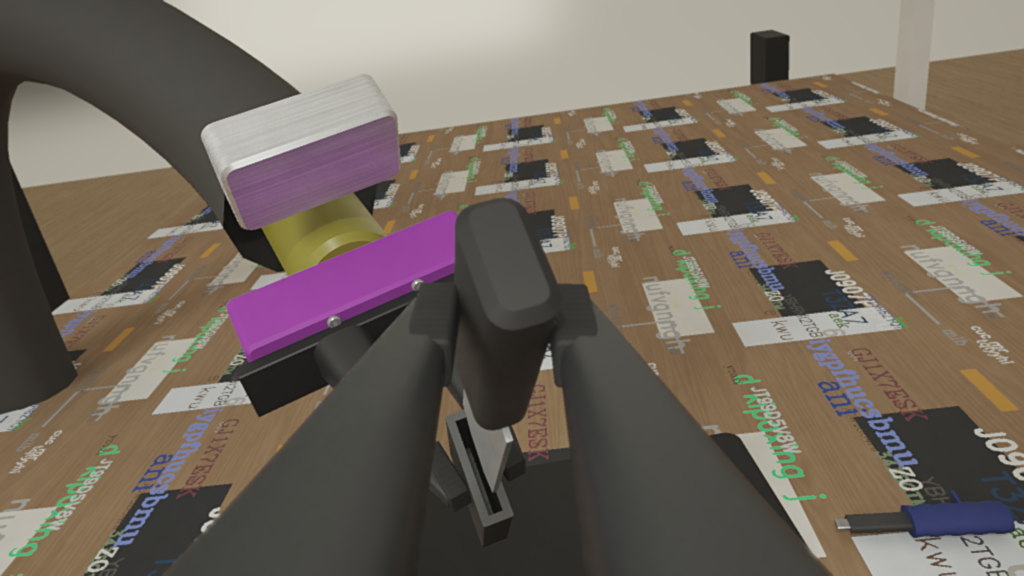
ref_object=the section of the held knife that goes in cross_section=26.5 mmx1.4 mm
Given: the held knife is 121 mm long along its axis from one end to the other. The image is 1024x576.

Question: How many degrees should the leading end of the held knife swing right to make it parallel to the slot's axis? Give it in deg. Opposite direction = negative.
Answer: +2
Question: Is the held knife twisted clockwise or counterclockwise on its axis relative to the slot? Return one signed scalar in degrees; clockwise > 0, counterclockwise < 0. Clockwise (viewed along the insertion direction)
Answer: +1
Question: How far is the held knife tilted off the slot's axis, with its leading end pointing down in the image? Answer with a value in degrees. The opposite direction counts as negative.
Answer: 0
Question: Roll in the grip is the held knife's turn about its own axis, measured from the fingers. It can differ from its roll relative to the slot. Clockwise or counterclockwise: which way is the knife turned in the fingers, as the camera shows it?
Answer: counterclockwise
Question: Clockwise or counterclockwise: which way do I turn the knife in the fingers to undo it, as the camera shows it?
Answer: clockwise
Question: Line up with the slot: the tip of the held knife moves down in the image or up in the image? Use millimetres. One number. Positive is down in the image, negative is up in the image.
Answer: +2.9
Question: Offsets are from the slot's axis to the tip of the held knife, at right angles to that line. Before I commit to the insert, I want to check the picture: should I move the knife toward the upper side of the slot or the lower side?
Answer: Move it toward the lower side in the picture.
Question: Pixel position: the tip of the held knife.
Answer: (478, 453)
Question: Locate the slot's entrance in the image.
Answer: (478, 464)
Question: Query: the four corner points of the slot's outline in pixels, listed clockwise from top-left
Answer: (455, 421), (468, 416), (502, 510), (488, 515)
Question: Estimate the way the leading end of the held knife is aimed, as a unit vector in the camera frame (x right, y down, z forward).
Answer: [-0.08, 0.44, 0.90]
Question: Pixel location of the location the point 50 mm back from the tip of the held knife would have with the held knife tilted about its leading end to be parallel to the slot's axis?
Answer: (479, 401)
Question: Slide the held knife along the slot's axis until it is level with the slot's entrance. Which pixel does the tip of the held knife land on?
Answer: (478, 454)
